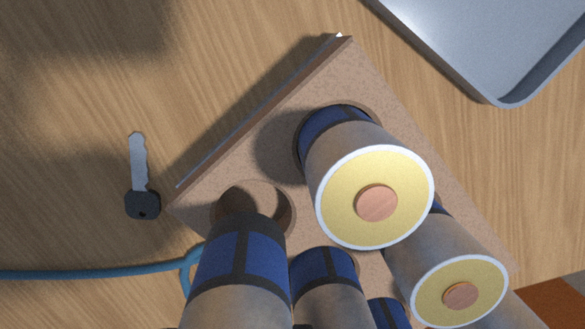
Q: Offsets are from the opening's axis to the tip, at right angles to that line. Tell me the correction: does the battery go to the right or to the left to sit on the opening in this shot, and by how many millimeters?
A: To the right, 1.9 millimeters
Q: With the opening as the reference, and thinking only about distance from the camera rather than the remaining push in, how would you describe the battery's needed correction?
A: Closer to the camera
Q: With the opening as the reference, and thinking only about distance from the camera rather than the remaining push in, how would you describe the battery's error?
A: Further from the camera than the target
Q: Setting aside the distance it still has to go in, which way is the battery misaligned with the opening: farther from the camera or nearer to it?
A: Farther
